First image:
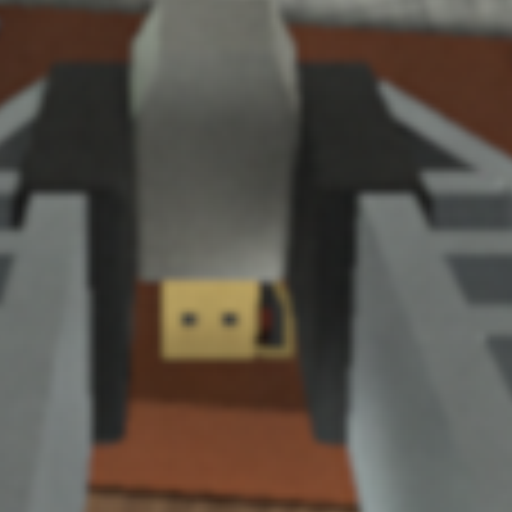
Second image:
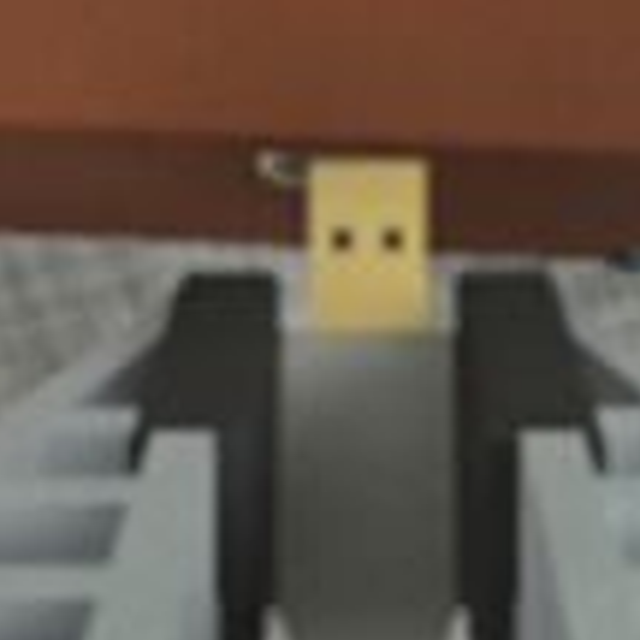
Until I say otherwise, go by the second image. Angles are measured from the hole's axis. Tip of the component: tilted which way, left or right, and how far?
2° to the left
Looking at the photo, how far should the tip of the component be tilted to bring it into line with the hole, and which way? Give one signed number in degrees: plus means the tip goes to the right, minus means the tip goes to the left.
2°
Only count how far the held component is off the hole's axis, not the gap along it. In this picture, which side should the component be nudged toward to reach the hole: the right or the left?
It should be nudged toward the left.
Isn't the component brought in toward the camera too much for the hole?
Yes
